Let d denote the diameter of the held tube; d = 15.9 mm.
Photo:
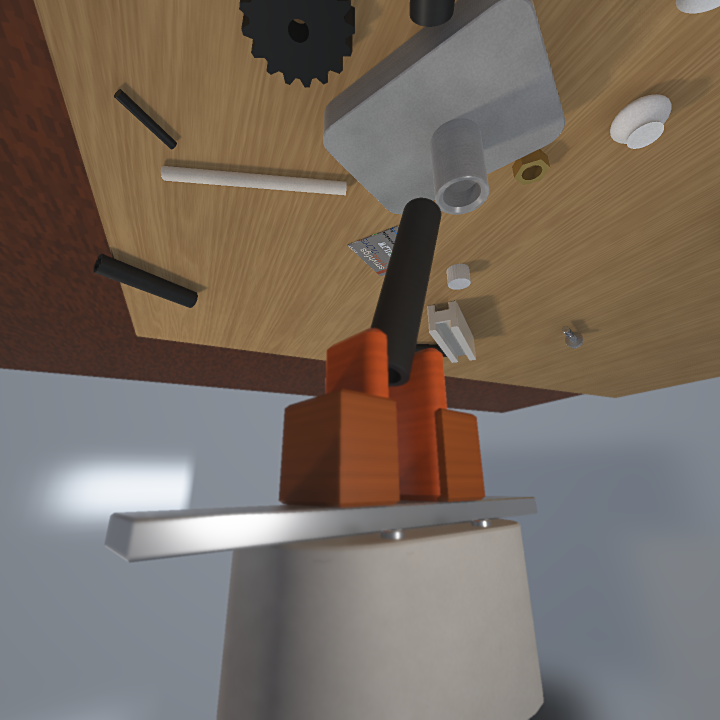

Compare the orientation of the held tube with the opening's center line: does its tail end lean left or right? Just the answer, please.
left

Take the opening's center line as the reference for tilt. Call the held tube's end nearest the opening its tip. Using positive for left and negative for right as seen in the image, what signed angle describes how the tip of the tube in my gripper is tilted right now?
-10°
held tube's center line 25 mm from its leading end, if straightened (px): (425, 266)
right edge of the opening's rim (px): (481, 193)
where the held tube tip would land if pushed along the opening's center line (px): (420, 186)
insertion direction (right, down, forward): [-0.01, -0.94, 0.34]

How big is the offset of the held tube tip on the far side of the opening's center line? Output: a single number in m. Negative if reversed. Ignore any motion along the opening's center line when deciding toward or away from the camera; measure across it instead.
-0.011

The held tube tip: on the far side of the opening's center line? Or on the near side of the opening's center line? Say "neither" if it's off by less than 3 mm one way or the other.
near side
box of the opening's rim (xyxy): [443, 183, 481, 210]

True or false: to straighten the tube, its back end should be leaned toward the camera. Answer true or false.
false
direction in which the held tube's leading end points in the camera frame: [0.23, -0.83, 0.52]

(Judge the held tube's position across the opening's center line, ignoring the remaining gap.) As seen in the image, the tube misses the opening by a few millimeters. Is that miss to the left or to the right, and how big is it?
To the left, 17 mm

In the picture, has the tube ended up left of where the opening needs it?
Yes
